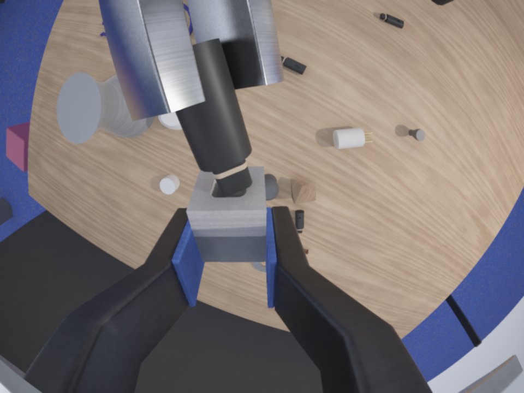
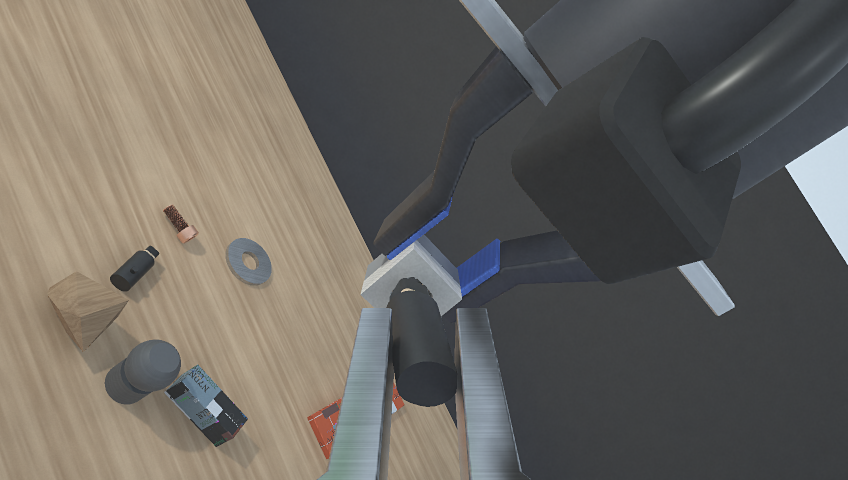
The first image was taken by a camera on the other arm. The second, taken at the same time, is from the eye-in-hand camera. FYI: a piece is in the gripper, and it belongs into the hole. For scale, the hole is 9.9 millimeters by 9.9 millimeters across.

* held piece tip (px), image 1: (234, 183)
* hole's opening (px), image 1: (228, 186)
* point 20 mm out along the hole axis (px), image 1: (222, 122)
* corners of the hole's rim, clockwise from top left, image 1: (215, 177), (245, 176), (244, 196), (210, 196)
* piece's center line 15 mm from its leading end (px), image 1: (218, 138)
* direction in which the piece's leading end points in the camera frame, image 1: [0.23, 0.75, 0.62]
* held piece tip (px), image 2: (408, 293)
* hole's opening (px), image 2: (411, 296)
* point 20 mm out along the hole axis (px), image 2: (409, 328)
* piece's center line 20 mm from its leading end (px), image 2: (417, 334)
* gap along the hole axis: 1.2 mm
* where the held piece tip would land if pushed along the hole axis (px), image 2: (408, 291)
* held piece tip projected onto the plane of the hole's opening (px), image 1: (235, 187)
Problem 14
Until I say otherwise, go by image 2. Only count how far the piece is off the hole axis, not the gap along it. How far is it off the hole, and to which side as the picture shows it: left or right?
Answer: 1.0 mm to the left
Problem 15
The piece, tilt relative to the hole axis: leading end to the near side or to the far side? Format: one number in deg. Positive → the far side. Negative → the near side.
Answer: -9
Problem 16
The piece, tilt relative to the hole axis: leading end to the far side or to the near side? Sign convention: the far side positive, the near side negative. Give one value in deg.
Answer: -9
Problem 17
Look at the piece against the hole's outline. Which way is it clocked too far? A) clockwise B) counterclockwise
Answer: B
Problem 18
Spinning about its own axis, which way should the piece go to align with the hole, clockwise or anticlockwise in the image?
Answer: It should go clockwise.
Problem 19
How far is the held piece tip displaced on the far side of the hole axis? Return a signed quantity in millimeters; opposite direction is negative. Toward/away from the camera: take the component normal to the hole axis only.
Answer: -1.8
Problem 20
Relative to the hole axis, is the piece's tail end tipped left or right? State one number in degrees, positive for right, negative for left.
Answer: 9
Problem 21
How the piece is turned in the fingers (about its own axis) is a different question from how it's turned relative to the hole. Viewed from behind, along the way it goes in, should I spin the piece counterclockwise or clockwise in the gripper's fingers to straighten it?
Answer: counterclockwise
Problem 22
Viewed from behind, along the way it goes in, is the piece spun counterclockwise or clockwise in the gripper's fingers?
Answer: clockwise
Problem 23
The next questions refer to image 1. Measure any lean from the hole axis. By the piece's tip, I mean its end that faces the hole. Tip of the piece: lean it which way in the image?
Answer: Left
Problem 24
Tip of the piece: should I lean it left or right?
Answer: Left.
